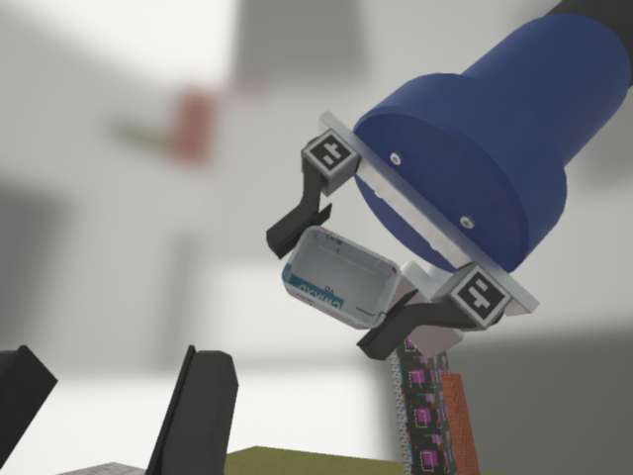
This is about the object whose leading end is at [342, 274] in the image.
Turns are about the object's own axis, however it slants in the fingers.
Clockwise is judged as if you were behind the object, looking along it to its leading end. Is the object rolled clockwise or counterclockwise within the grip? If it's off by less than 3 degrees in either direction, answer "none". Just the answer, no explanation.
clockwise
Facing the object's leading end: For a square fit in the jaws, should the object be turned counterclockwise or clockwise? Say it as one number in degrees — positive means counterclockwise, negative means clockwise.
-21
